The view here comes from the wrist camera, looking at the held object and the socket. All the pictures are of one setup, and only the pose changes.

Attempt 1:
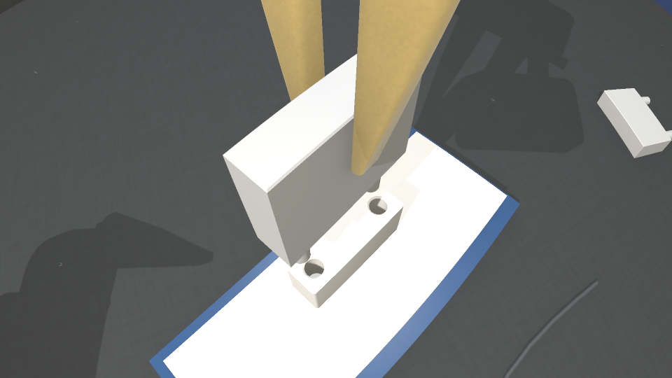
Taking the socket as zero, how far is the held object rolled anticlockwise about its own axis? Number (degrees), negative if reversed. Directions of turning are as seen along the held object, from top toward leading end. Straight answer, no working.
2.1
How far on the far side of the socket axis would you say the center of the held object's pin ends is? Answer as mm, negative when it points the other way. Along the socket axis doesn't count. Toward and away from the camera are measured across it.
-1.1
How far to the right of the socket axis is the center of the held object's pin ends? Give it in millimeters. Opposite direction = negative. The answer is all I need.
-3.7
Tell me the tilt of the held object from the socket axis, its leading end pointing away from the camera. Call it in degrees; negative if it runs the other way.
0.0
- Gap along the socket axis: 14.8 mm

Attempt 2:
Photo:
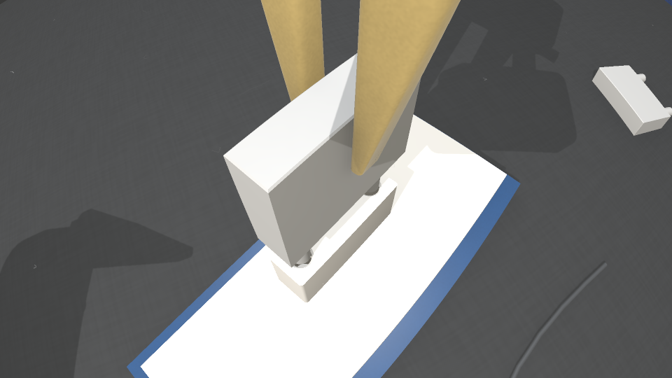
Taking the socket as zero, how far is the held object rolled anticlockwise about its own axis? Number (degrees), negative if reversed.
0.0
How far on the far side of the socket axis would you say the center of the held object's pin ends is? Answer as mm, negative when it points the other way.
0.1
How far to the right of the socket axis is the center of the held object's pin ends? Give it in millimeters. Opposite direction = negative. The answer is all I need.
0.1
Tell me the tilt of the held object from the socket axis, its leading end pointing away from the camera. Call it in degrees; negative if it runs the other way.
-0.1
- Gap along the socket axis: 0.2 mm

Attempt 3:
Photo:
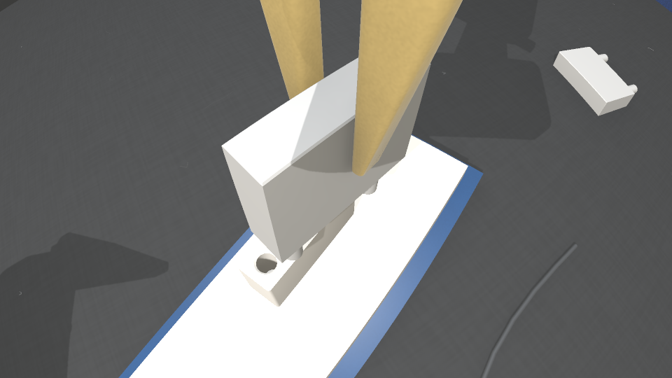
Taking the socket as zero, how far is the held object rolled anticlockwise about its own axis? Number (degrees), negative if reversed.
-9.3
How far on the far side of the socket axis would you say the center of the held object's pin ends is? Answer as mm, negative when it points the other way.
-1.6
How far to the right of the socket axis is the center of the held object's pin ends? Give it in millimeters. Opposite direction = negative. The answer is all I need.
11.0
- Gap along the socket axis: 4.4 mm

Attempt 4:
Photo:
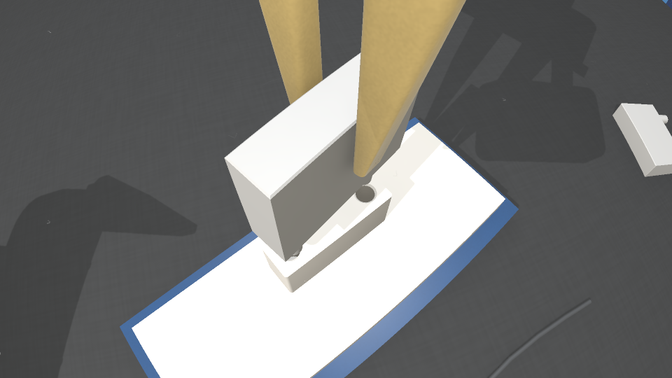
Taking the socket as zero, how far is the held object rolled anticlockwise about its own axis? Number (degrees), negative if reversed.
8.1
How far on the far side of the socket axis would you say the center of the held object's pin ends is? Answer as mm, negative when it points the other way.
-0.1
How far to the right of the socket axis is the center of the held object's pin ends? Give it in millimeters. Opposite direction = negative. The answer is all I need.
0.0
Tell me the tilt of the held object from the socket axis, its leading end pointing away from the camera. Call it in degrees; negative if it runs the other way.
2.2
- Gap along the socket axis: 7.4 mm

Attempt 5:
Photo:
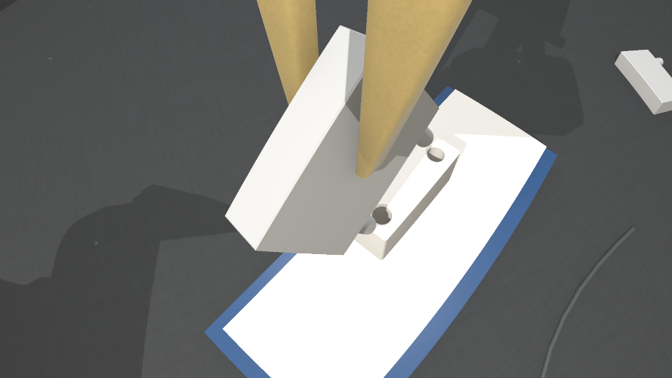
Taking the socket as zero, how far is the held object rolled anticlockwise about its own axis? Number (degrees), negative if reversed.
-2.3
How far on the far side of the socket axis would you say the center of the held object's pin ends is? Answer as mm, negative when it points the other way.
-8.7
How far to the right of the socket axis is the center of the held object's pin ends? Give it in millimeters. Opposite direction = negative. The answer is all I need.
-4.8
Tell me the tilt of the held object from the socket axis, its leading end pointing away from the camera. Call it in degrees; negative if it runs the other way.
25.2
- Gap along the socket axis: 12.2 mm

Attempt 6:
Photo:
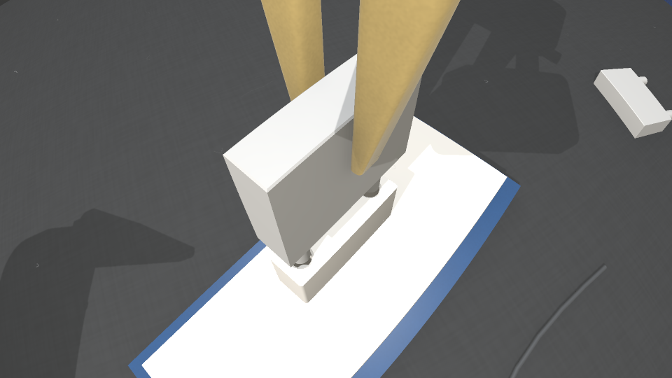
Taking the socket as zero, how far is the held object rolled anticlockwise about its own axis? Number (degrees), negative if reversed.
0.0
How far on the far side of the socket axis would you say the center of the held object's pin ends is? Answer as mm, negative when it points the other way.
0.0
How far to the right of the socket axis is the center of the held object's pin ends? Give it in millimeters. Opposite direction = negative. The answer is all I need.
0.0
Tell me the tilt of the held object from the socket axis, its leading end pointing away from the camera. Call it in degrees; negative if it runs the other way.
0.0
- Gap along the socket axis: 1.3 mm
